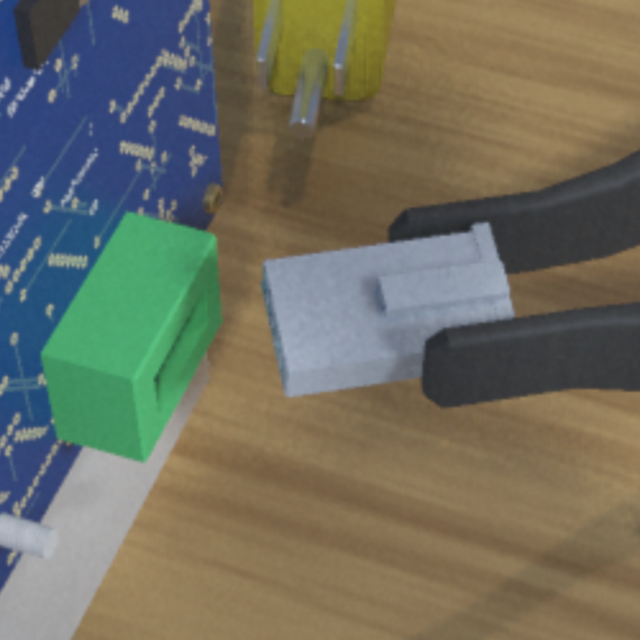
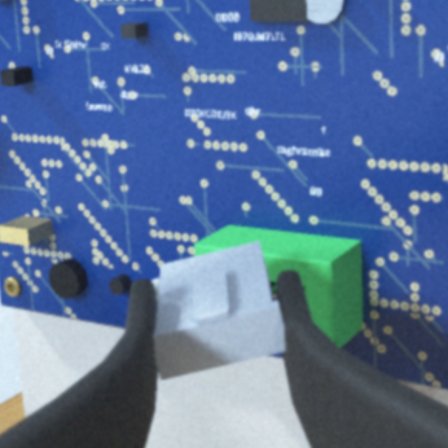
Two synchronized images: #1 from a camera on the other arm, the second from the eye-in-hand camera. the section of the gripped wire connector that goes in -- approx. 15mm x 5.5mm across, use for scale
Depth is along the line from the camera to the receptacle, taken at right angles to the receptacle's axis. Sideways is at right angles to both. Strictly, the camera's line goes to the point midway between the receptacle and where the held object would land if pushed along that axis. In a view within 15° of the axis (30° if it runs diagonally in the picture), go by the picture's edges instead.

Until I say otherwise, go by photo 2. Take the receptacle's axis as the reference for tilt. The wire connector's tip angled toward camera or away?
away
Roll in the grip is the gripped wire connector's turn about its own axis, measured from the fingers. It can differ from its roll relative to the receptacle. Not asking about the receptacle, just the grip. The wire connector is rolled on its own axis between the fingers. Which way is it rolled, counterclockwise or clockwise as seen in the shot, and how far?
Counterclockwise, 10.8°
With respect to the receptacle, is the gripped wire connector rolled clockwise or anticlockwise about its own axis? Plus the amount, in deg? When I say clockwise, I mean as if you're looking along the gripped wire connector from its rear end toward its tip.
10.8 deg anticlockwise
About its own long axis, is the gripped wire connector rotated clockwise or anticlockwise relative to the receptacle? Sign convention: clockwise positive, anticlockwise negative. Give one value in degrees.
-10.8
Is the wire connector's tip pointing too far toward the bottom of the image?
No
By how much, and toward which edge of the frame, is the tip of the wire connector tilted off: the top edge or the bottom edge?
18.8° toward the top edge
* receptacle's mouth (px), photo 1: (182, 349)
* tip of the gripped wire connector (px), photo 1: (273, 329)
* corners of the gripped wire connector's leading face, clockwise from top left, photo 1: (261, 261), (286, 372), (284, 397), (260, 288)
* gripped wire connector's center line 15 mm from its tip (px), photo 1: (401, 310)
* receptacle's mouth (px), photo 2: (261, 298)
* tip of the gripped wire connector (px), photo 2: (214, 269)
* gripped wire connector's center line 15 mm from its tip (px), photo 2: (217, 307)
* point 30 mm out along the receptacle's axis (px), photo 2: (157, 370)
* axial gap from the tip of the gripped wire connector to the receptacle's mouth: 12.3 mm
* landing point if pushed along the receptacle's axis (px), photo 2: (254, 245)
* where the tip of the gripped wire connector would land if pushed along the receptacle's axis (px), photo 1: (173, 302)
